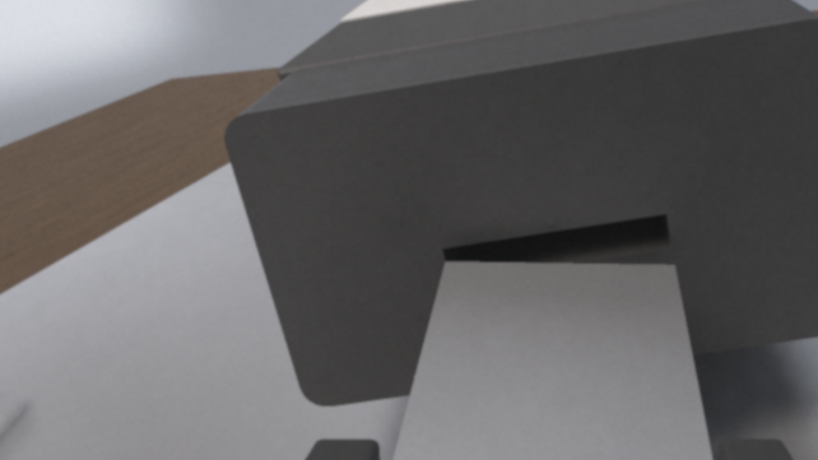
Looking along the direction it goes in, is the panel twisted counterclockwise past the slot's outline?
No.

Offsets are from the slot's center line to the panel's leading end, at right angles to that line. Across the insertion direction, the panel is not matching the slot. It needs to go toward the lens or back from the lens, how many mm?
Toward the lens, 3 mm.

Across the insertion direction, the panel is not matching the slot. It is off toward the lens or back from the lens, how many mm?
Back from the lens, 3 mm.

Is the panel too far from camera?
Yes

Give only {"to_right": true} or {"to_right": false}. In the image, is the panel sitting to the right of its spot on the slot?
{"to_right": true}

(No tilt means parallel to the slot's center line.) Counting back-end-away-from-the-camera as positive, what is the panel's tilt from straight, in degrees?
6 degrees

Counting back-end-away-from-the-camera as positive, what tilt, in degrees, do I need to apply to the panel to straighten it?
-6 degrees

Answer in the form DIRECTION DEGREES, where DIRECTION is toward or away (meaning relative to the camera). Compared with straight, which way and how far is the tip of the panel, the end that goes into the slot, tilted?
toward 6
